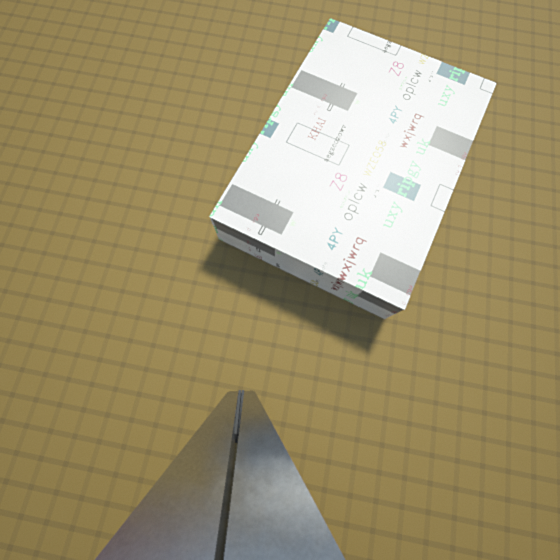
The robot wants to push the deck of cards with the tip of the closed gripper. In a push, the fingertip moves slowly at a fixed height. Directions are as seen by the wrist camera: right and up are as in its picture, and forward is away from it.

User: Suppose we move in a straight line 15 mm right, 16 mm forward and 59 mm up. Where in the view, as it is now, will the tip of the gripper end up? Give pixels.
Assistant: [290, 215]

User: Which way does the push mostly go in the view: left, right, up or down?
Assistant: up

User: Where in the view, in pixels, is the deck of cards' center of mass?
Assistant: [356, 161]

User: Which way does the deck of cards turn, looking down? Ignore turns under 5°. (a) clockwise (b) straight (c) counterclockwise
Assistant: a
